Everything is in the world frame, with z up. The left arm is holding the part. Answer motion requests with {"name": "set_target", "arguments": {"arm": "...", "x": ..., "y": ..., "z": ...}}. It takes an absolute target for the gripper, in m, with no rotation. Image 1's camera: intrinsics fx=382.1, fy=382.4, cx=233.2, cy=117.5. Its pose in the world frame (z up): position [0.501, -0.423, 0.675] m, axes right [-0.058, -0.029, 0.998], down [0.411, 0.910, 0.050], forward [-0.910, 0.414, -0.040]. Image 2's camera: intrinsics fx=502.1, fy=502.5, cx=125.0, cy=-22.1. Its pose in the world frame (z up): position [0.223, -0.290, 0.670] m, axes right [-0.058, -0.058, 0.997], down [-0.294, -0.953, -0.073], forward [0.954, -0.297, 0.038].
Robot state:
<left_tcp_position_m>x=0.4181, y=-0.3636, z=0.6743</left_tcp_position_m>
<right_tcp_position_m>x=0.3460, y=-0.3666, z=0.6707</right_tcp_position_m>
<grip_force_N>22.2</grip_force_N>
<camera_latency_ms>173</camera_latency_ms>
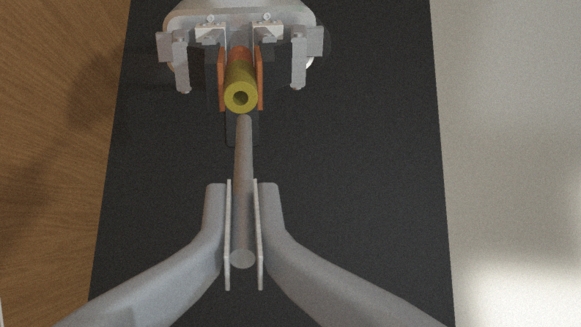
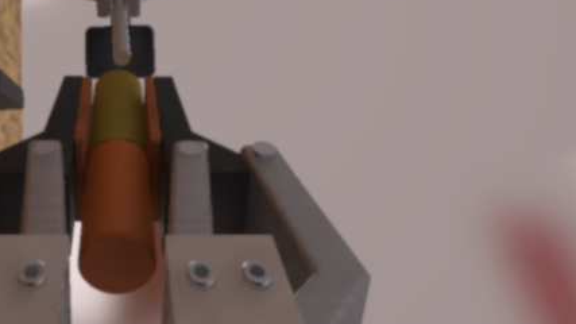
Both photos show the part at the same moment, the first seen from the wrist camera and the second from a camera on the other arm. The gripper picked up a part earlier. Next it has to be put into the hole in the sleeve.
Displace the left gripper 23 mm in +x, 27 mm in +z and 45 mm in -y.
{"name": "set_target", "arguments": {"arm": "left", "x": 0.4411, "y": -0.4086, "z": 0.7013}}
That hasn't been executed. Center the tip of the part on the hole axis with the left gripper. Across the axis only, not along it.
{"name": "set_target", "arguments": {"arm": "left", "x": 0.4182, "y": -0.3661, "z": 0.6730}}
